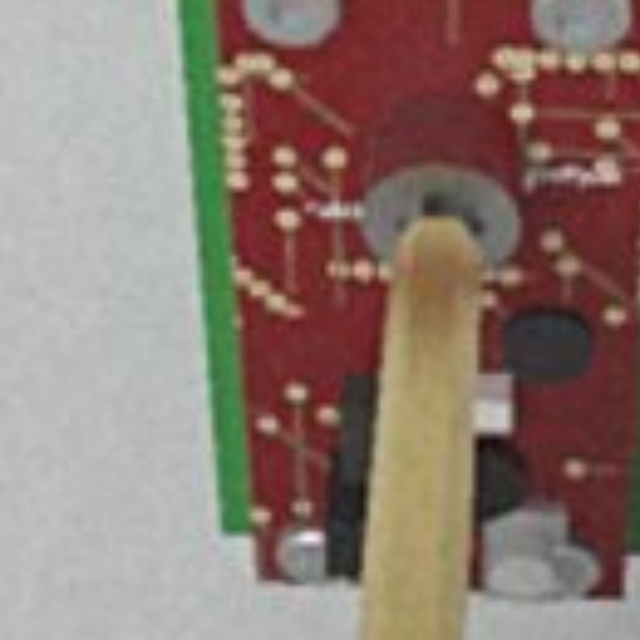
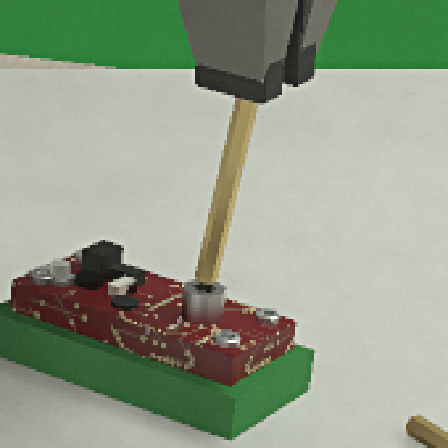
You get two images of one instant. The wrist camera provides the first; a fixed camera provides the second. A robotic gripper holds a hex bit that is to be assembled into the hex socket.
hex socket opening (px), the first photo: (440, 225)
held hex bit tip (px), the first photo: (438, 247)
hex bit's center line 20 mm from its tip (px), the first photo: (424, 450)
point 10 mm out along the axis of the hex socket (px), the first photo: (433, 332)
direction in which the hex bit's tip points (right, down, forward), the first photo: [0.08, -0.47, 0.88]
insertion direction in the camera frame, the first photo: [0.08, -0.57, 0.82]
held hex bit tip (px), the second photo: (205, 279)
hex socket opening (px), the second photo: (205, 287)
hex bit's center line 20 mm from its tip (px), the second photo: (222, 208)
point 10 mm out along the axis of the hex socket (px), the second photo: (209, 250)
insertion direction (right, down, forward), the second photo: [-0.14, 0.95, 0.26]
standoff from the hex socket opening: 2.0 mm
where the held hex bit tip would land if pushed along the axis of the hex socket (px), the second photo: (204, 287)
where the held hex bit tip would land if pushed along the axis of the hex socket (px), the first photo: (439, 226)

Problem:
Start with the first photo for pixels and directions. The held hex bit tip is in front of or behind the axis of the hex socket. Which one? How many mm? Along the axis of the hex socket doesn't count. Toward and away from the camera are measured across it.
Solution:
behind, 0.1 mm

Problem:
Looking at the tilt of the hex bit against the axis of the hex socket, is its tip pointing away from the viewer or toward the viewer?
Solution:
away

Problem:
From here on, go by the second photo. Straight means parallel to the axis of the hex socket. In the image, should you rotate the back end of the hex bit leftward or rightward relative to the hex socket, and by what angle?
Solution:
Leftward, 6°

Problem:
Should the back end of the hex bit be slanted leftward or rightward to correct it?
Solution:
It should be slanted leftward.

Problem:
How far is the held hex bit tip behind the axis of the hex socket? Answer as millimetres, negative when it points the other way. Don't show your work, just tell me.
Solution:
0.1

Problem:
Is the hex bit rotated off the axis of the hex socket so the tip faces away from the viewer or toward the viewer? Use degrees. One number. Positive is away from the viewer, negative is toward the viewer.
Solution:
4

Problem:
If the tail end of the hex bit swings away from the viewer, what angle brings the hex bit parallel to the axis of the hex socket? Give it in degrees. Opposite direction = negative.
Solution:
4
